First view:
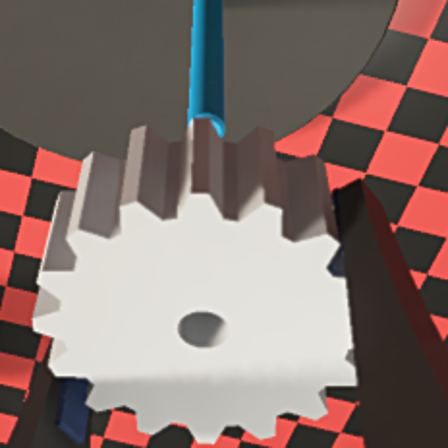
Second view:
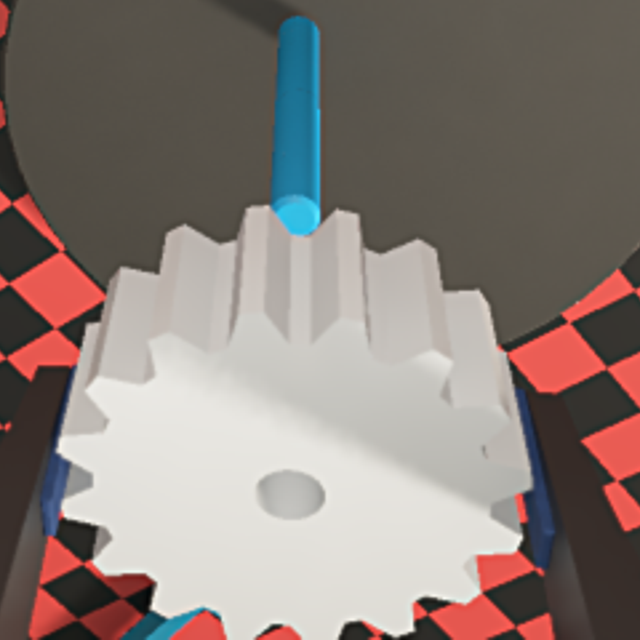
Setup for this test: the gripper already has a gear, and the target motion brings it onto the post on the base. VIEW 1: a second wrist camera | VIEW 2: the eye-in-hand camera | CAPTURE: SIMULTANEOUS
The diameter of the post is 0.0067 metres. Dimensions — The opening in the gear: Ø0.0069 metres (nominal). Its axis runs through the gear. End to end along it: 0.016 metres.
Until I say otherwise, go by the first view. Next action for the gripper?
It's lined up and straight, so guide it straight on.
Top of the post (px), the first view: [206, 131]
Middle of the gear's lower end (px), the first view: [204, 244]
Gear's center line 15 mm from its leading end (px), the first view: [203, 326]
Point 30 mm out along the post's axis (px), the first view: [204, 256]
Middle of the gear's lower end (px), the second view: [291, 376]
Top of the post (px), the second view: [294, 219]
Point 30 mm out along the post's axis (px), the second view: [291, 393]
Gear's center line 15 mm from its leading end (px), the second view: [289, 490]
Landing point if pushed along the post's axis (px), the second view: [294, 219]
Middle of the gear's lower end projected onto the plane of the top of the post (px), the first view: [206, 131]
